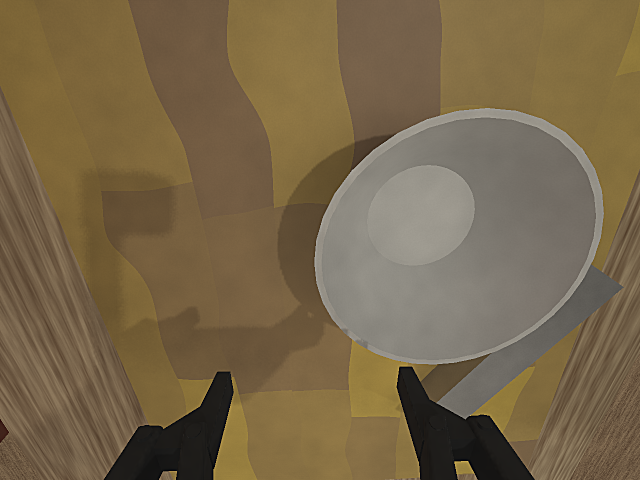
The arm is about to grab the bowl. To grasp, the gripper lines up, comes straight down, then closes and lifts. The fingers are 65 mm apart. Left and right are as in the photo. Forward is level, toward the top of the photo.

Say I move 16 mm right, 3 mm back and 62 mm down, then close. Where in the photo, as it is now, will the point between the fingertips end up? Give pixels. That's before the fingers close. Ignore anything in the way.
(341, 293)

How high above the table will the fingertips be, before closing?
46 mm

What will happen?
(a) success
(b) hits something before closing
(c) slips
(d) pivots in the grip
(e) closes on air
d

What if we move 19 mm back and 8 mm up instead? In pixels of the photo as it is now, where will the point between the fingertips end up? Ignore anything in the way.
(316, 429)

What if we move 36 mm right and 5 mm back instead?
(405, 387)

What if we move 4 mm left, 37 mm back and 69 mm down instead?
(308, 331)

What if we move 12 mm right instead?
(345, 379)
